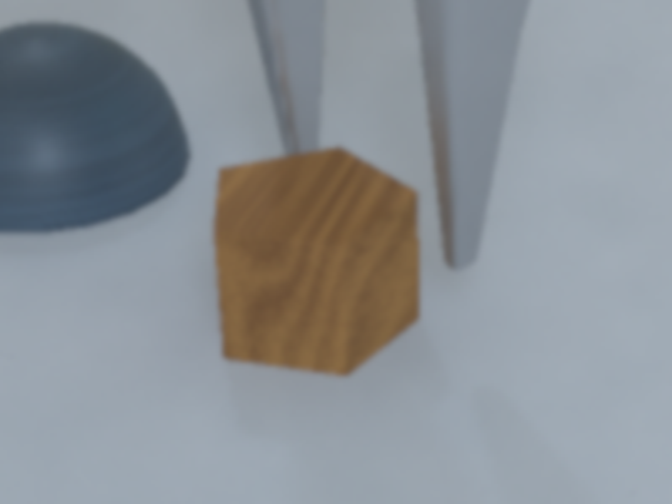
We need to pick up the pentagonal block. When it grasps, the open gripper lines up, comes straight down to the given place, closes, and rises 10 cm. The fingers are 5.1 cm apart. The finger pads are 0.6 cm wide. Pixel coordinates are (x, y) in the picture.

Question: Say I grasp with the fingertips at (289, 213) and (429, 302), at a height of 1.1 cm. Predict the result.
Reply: It's held firmly, and lifts cleanly.
